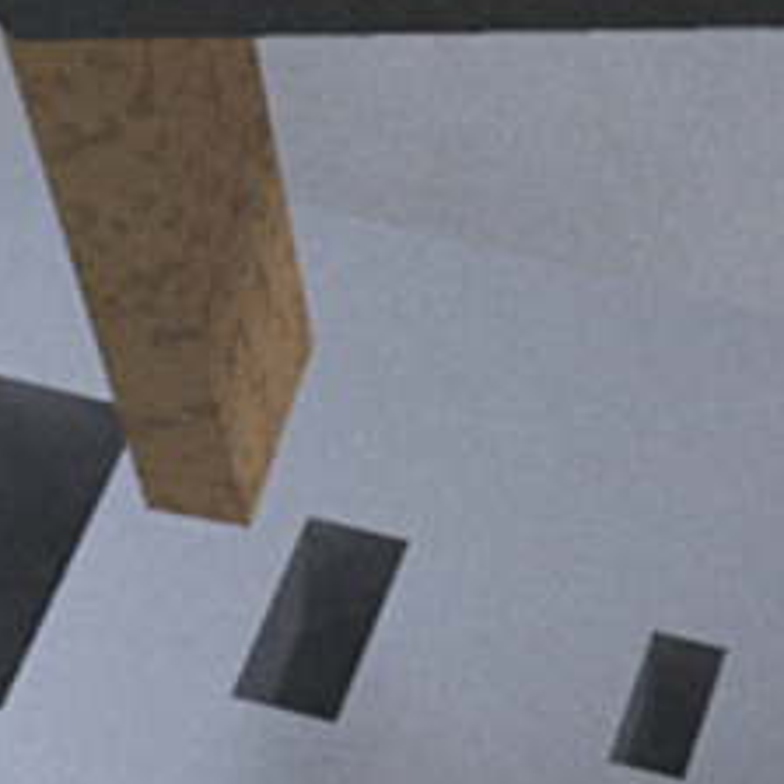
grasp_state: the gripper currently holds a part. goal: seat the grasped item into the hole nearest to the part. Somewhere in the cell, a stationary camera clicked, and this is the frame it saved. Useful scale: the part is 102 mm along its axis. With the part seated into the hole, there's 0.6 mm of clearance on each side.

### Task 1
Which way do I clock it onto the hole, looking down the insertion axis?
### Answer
Clockwise
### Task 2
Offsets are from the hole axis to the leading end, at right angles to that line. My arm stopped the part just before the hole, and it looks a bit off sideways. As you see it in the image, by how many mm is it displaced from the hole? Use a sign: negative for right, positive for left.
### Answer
+3.3 mm
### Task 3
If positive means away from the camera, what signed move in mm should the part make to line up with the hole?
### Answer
-2.0 mm
